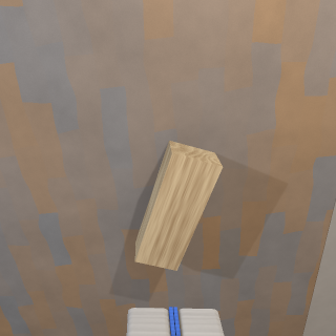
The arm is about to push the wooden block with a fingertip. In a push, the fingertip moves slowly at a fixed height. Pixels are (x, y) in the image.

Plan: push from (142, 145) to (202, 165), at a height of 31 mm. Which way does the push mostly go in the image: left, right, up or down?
right

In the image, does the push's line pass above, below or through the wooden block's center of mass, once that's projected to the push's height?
Above it

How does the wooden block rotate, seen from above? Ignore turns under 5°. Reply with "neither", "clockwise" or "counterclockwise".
clockwise
